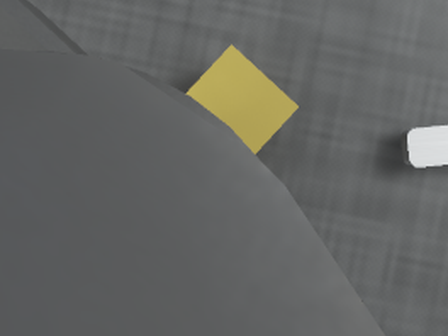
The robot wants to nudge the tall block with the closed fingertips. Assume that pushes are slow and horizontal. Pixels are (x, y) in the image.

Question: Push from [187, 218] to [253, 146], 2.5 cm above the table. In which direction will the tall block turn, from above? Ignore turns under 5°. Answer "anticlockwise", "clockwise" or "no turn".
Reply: anticlockwise
